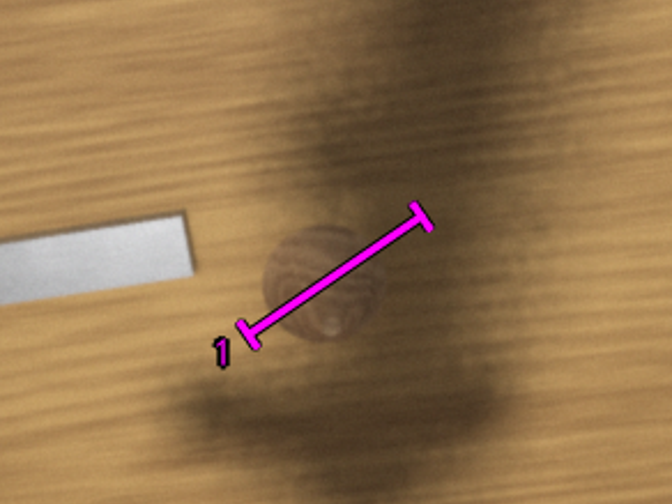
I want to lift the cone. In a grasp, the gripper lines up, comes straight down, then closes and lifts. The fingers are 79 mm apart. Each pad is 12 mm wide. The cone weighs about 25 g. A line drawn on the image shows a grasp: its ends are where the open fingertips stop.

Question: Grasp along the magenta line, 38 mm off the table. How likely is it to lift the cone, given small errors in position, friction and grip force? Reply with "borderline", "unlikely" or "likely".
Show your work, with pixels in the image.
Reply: Open fingertips: [248, 334] and [421, 216]
Way in: clear.
The fingers overlap it by 5 mm from their tips.
They only catch its edge, so the first finger pushes it aside.
Answer: unlikely
